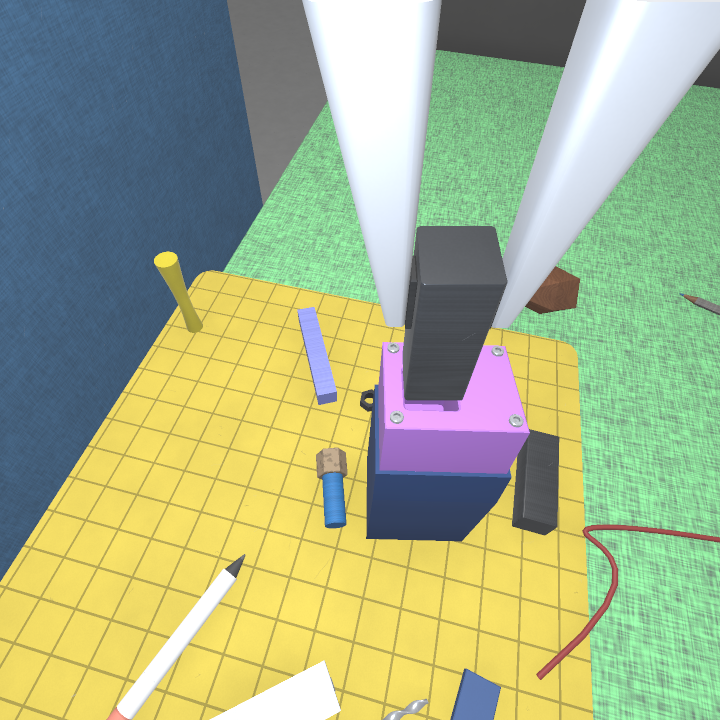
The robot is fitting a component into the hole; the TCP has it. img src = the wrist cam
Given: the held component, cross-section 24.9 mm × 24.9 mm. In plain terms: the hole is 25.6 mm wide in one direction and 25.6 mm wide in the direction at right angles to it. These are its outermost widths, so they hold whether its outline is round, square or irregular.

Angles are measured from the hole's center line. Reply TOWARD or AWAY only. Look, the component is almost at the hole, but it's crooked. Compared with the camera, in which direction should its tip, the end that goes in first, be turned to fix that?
TOWARD

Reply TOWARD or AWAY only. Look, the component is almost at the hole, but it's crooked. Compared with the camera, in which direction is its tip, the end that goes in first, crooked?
AWAY

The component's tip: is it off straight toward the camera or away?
Away, by 9.7°.

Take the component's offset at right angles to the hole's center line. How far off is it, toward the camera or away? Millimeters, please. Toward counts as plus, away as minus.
+11 mm

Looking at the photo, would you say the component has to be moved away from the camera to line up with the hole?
Yes

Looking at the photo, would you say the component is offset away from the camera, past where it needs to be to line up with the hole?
No
